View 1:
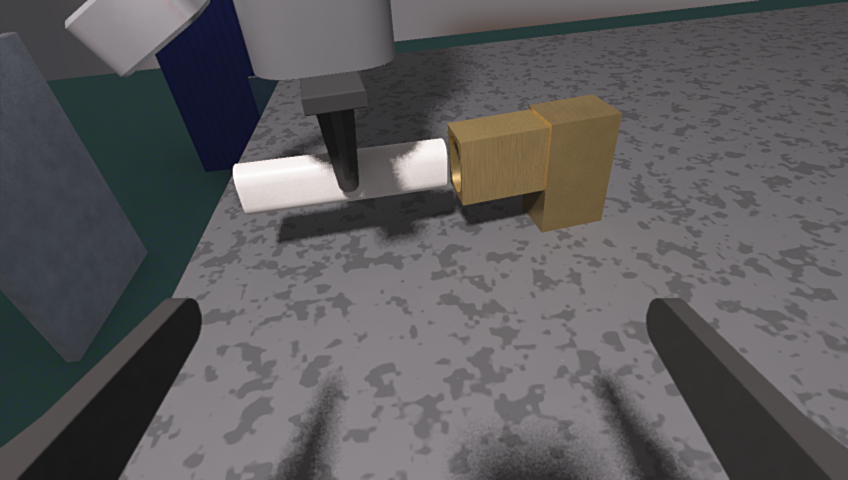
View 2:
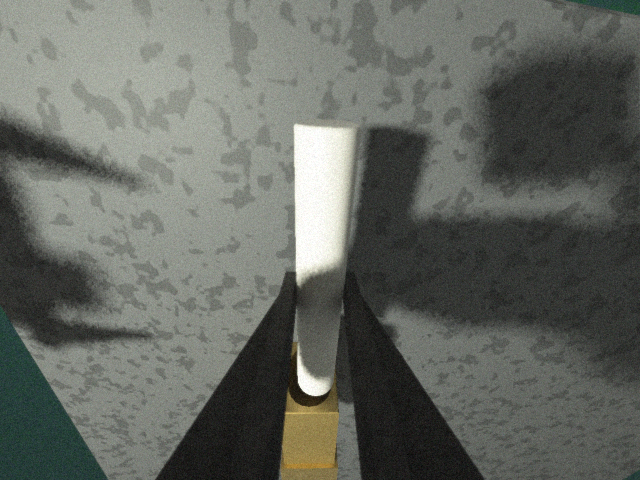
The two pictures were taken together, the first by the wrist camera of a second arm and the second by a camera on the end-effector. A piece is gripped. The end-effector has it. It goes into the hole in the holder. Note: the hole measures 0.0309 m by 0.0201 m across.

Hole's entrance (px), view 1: (455, 164)
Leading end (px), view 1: (444, 163)
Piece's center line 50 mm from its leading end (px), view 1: (349, 175)
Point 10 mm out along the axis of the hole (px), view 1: (436, 167)
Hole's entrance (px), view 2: (310, 372)
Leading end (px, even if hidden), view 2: (315, 366)
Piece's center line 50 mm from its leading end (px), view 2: (319, 284)
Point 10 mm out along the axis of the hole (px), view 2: (310, 359)
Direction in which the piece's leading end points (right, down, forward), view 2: [-0.04, 0.87, 0.50]
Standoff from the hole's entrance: 5 mm
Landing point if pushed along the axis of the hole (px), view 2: (315, 373)
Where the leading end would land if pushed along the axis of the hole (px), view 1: (453, 161)
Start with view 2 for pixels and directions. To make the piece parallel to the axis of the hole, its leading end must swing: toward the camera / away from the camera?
Toward
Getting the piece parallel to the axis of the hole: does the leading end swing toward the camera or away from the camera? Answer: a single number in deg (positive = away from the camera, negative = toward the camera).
-2
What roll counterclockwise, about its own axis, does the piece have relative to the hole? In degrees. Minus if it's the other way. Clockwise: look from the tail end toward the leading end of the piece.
-1
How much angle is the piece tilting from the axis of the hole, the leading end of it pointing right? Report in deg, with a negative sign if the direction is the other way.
-1
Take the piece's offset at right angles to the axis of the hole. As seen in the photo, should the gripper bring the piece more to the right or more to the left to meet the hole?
It should bring it more to the left.
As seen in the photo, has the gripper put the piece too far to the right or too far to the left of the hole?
It has put it too far to the right.
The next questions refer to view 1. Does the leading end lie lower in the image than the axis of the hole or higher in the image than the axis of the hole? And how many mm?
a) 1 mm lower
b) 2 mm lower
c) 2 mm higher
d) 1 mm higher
c
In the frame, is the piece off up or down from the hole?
up
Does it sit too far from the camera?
Yes.
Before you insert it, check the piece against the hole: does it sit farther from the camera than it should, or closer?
Farther
